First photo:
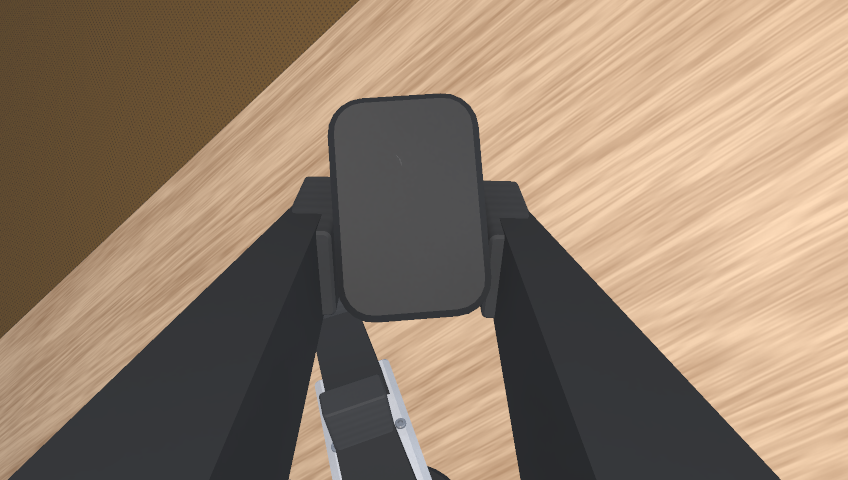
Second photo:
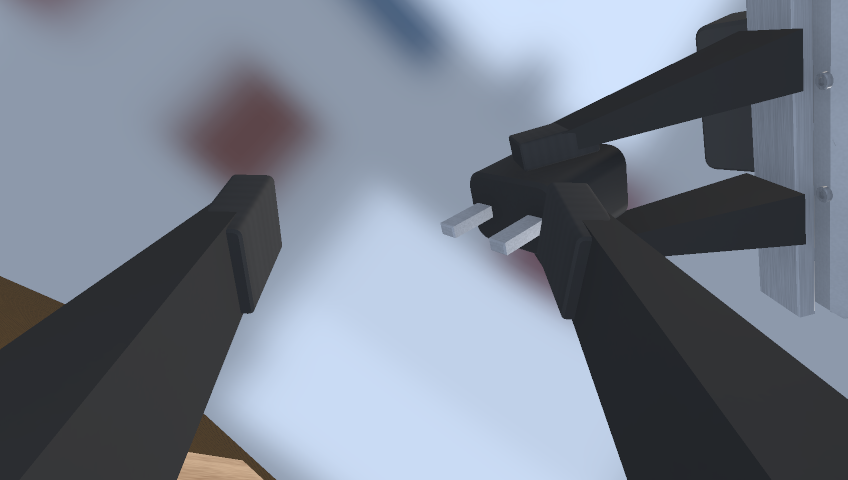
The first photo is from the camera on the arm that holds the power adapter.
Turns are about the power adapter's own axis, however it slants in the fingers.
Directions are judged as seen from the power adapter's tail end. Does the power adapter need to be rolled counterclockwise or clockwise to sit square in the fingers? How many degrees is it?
5° clockwise
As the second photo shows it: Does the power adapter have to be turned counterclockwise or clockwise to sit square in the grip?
counterclockwise
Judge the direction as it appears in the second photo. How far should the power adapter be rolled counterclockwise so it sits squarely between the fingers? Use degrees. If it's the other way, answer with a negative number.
+5
